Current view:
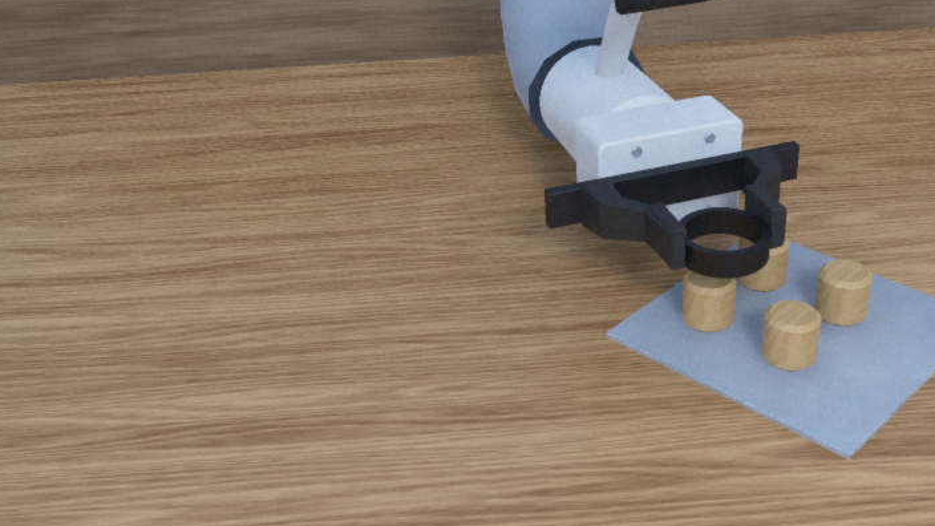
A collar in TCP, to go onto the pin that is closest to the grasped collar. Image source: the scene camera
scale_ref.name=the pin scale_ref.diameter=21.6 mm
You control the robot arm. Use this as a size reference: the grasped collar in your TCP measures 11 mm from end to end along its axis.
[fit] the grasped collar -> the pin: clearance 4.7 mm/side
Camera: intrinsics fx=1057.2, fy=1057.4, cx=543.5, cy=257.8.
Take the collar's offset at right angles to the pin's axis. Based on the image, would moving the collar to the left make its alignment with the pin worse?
No

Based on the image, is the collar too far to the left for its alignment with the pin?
No
